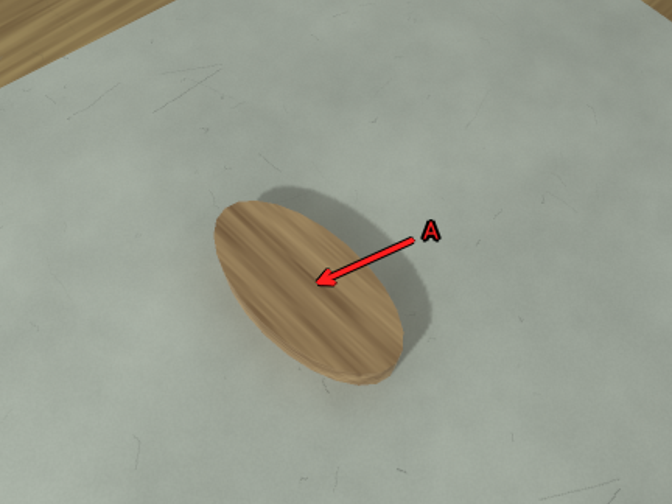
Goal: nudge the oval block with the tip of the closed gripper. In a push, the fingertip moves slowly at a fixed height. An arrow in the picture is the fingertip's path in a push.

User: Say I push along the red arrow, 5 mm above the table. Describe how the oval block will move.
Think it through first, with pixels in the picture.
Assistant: The push goes from [411, 240] to [319, 282].
In the picture, it goes mostly left.
The center of mass is at [305, 290].
The push's line passes through the center of mass.
Pushing left, through the center of mass, slides it with almost no turn.
Answer: It slides along with almost no turn.
